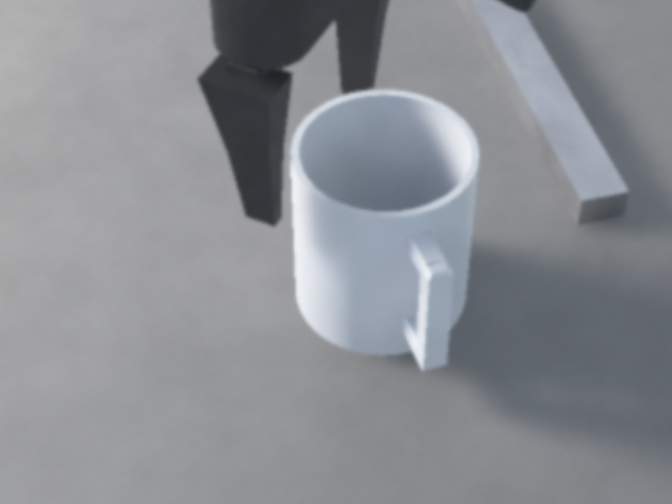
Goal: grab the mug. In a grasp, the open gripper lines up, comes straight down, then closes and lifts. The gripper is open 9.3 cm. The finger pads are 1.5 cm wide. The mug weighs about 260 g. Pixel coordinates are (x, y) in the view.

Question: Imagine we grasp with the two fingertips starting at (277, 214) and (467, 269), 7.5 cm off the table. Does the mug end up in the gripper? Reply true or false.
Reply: true
